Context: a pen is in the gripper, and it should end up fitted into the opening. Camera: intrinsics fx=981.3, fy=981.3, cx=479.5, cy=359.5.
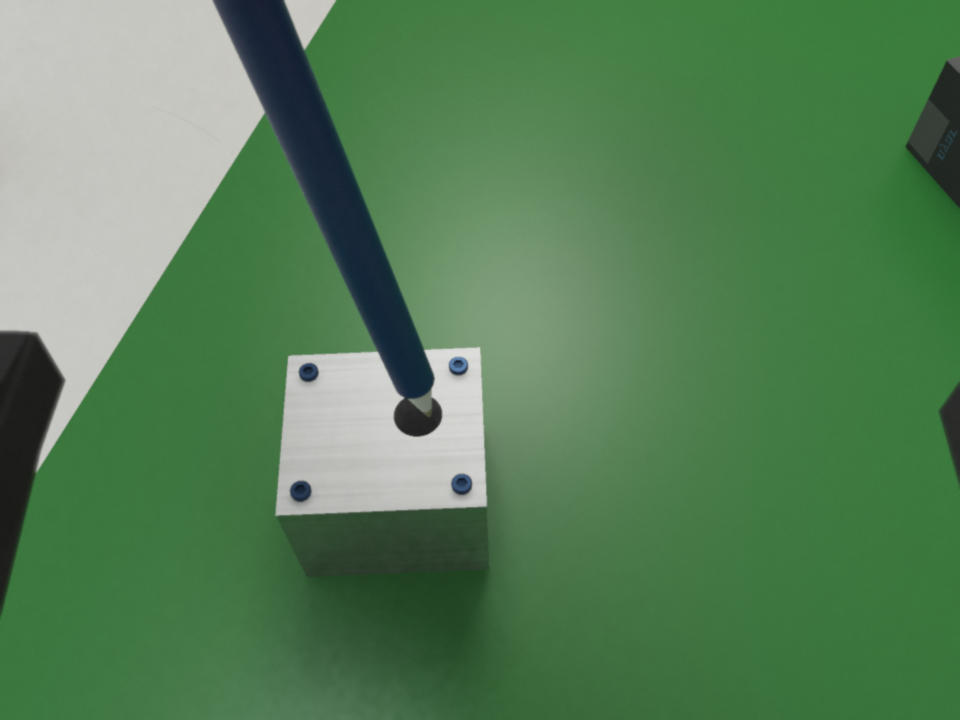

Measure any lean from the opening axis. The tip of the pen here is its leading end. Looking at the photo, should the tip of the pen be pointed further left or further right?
It should be pointed further left.

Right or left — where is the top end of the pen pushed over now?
It is pushed over to the left.

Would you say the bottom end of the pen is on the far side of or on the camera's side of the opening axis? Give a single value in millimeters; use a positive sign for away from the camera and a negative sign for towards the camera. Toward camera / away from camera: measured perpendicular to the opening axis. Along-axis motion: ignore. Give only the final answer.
-12.6

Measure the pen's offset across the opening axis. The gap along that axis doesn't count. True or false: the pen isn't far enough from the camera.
True

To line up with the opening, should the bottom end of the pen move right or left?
left

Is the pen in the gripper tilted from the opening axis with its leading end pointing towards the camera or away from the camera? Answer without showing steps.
towards

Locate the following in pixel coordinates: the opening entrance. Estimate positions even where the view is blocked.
(418, 415)

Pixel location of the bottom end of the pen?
(429, 415)

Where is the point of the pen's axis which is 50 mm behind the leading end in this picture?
(365, 269)

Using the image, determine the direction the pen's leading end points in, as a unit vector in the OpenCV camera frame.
[0.18, 0.55, 0.81]

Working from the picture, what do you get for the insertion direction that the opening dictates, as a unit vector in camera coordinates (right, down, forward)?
[0.02, 0.53, 0.85]

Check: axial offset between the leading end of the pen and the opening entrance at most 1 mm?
no

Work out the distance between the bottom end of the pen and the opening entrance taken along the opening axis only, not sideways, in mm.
21.7 mm

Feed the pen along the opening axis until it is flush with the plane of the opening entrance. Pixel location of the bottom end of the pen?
(435, 459)

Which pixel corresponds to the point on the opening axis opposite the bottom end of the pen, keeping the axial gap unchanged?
(410, 367)

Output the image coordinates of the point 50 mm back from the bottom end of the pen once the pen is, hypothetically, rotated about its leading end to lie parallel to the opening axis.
(409, 274)
